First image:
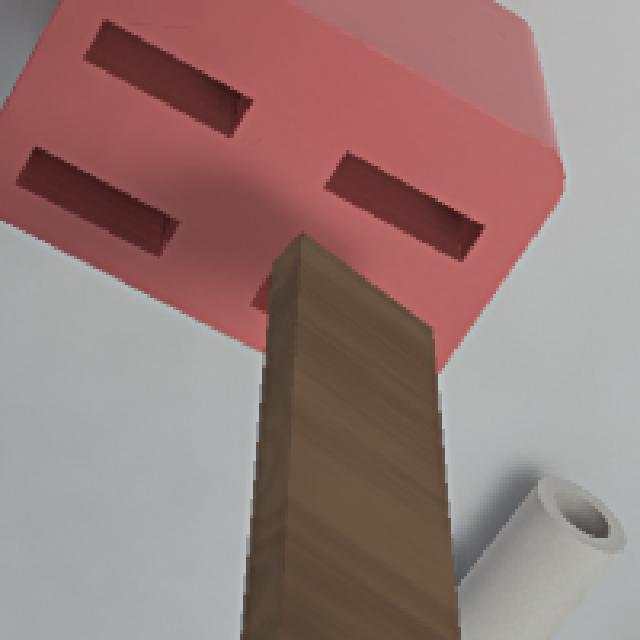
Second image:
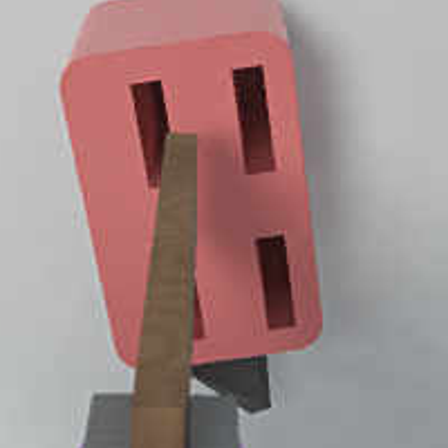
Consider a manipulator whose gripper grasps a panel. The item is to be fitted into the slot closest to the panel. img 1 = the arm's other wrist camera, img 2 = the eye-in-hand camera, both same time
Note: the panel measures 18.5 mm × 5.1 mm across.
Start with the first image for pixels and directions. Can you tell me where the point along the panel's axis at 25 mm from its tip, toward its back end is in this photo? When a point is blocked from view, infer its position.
(354, 418)

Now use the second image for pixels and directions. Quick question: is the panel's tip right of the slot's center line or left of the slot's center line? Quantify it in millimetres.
5.4 mm right

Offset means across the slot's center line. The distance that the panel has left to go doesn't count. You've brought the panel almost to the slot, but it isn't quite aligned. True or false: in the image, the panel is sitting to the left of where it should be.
False

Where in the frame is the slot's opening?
(155, 135)

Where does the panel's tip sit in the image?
(181, 188)

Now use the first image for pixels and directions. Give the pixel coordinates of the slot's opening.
(405, 207)

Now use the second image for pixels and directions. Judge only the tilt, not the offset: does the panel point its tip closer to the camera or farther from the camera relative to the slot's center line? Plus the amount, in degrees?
1° farther

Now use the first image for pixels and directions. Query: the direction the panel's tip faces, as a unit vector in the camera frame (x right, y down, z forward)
[-0.02, -0.44, 0.90]

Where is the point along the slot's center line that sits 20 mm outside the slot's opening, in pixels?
(406, 284)

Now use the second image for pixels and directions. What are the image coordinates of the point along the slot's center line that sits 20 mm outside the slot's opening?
(150, 171)

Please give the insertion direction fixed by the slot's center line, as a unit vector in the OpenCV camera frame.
[-0.03, -0.53, 0.85]

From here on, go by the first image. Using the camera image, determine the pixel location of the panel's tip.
(353, 295)

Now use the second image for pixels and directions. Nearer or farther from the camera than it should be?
farther

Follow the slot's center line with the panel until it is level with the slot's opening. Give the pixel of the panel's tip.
(184, 153)

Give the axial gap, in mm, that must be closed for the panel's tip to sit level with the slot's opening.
18.8 mm

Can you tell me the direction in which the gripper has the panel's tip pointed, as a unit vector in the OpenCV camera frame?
[-0.02, -0.51, 0.86]

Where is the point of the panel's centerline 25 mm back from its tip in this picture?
(177, 239)

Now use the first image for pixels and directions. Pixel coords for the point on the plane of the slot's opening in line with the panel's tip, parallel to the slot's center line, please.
(356, 222)

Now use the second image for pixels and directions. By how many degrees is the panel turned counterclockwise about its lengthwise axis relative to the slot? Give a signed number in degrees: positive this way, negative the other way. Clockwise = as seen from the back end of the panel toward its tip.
-10

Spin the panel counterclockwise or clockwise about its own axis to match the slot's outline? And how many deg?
10° counterclockwise
